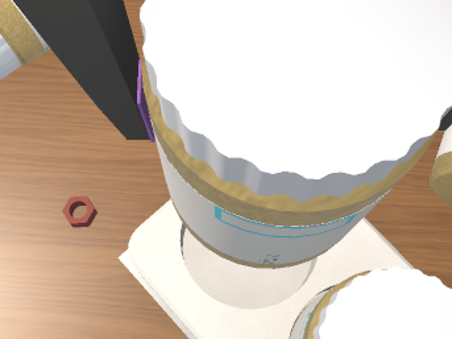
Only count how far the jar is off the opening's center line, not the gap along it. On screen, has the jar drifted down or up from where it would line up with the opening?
Up
